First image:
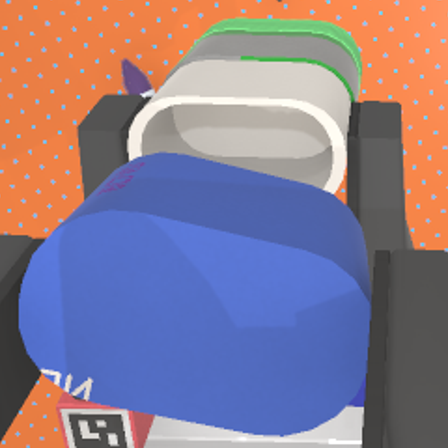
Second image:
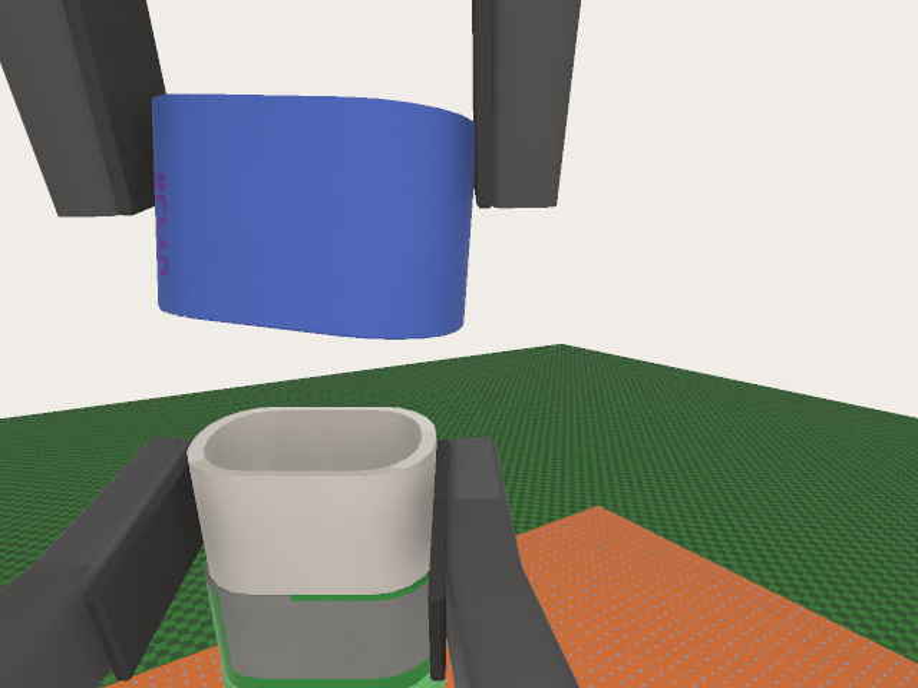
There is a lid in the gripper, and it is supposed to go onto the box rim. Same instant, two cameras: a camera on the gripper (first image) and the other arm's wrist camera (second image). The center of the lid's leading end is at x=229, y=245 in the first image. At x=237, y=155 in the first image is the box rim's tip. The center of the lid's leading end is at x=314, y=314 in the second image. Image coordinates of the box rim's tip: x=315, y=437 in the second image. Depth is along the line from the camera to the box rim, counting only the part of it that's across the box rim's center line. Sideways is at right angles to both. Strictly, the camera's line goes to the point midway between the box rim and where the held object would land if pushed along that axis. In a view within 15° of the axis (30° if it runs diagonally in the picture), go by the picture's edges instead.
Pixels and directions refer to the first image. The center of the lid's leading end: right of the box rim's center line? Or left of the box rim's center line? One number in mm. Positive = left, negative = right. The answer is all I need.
-4.8
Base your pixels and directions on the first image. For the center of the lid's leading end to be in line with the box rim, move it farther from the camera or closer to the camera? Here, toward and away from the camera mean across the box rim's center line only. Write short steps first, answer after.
The first image: leading end at x=229, y=245, box rim at x=237, y=155
The second image: leading end at x=314, y=314, box rim at x=315, y=437
Let g be the gap along the axis, d the offset away from the first image's camera, and s the offset to the right in the first image
s ≈ 4.8 mm
In the first image it looks 13.6 mm out along the axis: 0.45 g + 0.89 d - 0.03 s = 13.6
In the second image it looks 17.7 mm out along the axis: 0.88 g - 0.38 d - 0.3 s = 17.7
Solving: g = 23.3 mm, d = 3.6 mm
Answer: closer
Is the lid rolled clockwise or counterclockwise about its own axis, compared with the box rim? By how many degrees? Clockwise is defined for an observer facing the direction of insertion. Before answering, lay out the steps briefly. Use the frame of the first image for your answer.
Across its leading end, its midline runs from x=91, y=213 to x=361, y=275
Matched to the box rim, that would run from x=89, y=246 to x=366, y=244
So it's rolled about 14° clockwise
Answer: 14 degrees clockwise
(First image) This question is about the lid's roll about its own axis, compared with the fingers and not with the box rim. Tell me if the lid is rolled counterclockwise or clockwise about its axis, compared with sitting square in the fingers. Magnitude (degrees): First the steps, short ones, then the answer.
Across its leading end, its midline runs from x=91, y=213 to x=361, y=275
Square in the fingers, that would run from x=89, y=245 to x=366, y=245
So it's rolled about 14° clockwise
Answer: 14 degrees clockwise
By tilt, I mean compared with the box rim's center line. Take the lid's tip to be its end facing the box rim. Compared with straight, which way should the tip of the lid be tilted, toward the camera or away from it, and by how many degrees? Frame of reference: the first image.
Toward the camera, 10°
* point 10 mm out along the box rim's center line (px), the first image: x=226, y=178
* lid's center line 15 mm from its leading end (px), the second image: x=316, y=209
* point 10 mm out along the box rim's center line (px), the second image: x=310, y=383
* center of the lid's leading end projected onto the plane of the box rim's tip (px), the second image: x=327, y=453
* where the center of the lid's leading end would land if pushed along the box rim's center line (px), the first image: x=254, y=181
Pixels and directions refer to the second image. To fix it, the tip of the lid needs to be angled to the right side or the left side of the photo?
It needs to be angled to the right side.
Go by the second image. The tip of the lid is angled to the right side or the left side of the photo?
It is angled to the left side.
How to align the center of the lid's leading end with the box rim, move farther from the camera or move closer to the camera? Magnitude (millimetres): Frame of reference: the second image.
5.9 mm farther
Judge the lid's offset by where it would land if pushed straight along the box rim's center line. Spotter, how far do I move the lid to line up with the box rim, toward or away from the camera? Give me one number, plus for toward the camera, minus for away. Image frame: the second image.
-5.9 mm
